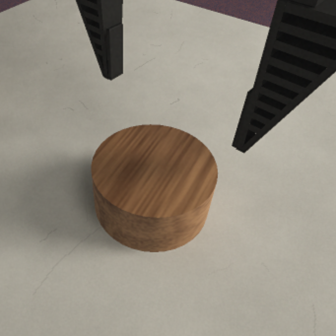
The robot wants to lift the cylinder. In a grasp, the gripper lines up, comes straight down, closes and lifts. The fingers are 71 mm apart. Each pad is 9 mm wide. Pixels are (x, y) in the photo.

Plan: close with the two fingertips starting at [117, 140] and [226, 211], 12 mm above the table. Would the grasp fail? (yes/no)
no
